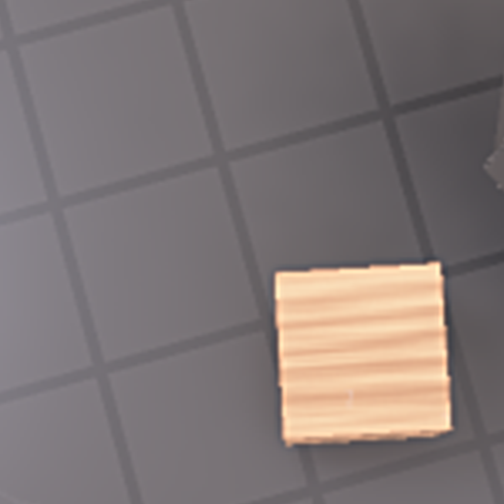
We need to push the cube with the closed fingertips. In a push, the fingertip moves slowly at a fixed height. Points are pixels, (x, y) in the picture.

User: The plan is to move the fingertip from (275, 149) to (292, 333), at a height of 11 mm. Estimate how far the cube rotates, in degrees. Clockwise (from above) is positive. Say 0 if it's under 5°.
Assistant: -20
